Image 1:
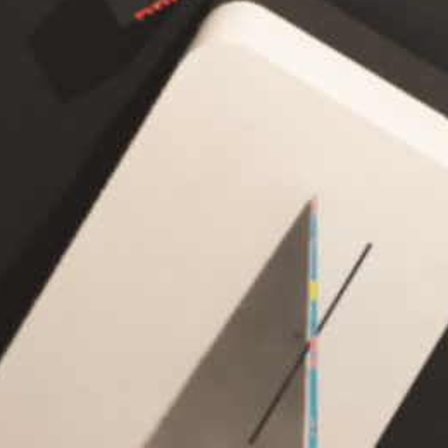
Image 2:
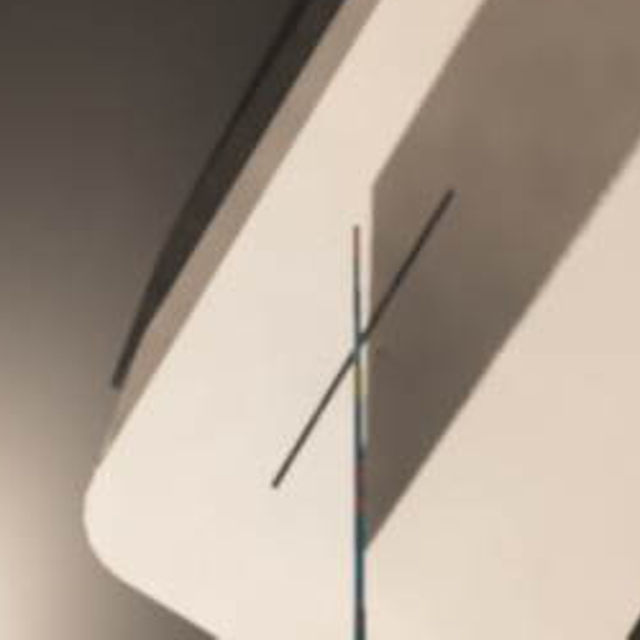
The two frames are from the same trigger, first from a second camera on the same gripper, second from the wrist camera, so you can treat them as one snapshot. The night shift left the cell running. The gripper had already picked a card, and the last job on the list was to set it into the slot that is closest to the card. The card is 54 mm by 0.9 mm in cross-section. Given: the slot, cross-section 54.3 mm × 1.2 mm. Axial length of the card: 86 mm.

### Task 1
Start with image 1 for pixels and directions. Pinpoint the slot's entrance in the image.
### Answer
(310, 343)
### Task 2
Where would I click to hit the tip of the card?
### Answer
(314, 314)
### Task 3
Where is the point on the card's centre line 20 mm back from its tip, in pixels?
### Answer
(314, 370)
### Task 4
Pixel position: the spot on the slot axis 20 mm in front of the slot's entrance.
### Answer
(310, 405)
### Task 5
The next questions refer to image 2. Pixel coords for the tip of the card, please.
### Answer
(356, 396)
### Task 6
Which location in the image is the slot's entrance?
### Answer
(362, 338)
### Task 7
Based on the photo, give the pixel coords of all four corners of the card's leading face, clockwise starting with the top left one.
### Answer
(353, 233), (359, 233), (359, 558), (353, 558)
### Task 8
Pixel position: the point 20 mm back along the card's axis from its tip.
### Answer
(357, 484)
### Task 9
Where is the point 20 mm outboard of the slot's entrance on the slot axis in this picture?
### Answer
(363, 412)
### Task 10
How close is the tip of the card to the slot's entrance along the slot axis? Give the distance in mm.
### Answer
2.0 mm
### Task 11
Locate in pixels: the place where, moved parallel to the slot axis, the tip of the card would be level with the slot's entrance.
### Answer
(356, 389)
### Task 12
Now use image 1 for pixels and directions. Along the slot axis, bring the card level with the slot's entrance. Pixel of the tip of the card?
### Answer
(314, 309)
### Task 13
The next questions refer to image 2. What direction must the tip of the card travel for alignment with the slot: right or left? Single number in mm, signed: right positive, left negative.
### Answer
1.0
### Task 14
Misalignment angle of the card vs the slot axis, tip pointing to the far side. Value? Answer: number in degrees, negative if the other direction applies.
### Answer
-2
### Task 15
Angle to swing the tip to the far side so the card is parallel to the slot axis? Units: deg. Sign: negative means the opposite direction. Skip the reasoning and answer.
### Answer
2
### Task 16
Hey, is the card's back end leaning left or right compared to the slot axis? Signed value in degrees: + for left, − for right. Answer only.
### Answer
0
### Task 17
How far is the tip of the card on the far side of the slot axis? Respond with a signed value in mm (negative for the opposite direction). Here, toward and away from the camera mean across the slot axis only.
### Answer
7.9
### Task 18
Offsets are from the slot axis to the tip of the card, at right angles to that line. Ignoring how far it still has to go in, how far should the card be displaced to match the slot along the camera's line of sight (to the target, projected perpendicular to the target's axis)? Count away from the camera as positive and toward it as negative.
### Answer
-7.9 mm
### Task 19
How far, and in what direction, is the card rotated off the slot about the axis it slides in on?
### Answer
31 degrees counterclockwise
